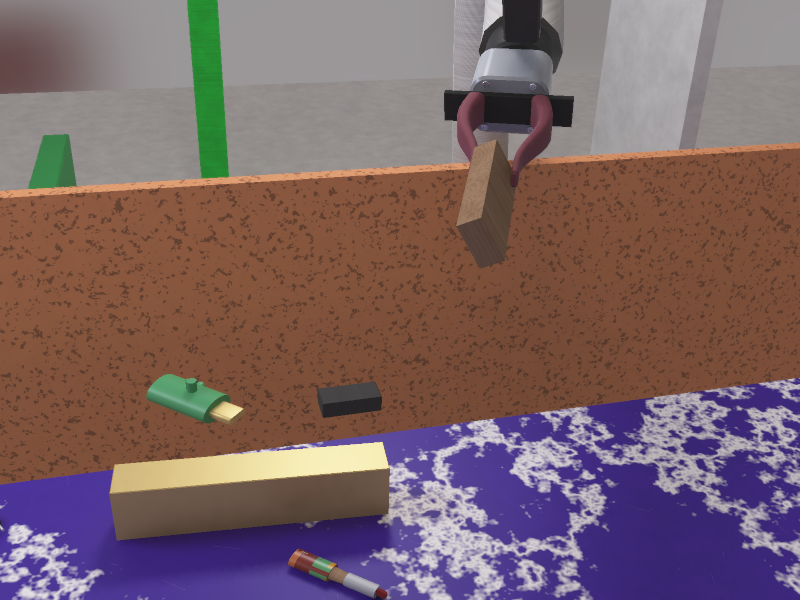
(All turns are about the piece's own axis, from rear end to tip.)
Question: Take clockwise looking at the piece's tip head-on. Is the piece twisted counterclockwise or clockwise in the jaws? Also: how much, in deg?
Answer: 26° counterclockwise
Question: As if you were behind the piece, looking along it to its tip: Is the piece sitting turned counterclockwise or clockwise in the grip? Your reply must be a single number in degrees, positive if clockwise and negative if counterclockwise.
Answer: +26
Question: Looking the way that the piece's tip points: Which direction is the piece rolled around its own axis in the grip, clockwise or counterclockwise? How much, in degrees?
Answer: 26° clockwise
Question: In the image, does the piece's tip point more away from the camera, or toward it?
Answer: toward
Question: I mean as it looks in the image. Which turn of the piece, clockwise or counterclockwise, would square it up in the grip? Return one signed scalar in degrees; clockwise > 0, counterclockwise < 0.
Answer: +26
